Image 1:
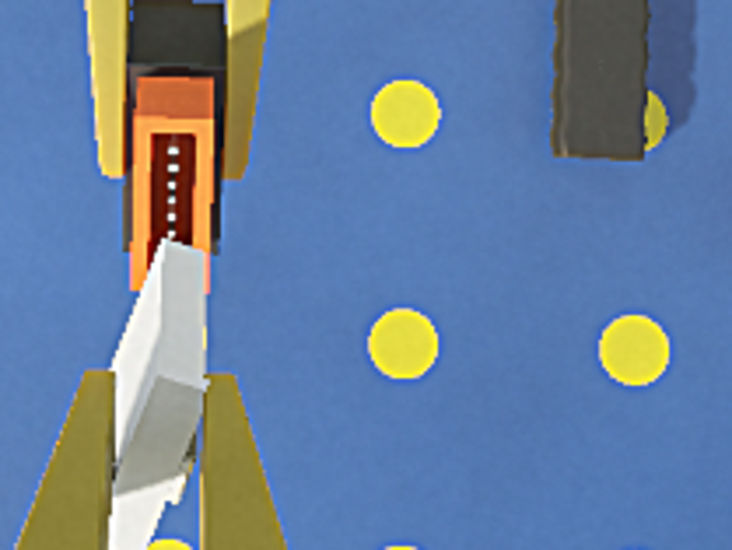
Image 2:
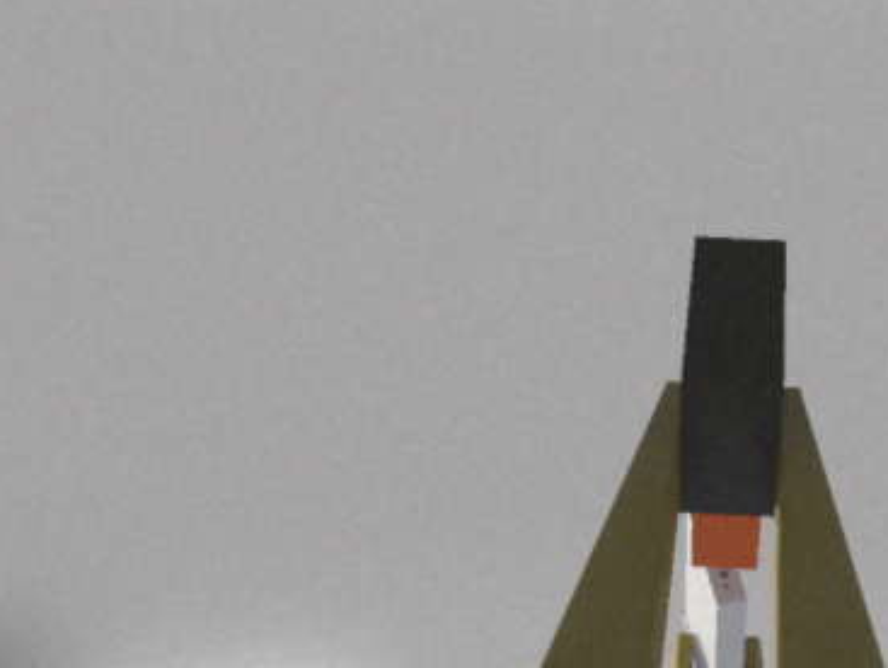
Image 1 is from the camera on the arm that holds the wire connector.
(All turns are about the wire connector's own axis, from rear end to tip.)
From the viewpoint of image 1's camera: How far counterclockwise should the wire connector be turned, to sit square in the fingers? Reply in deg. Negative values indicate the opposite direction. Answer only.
18
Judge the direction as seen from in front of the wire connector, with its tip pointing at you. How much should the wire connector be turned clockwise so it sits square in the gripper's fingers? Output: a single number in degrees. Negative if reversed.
18
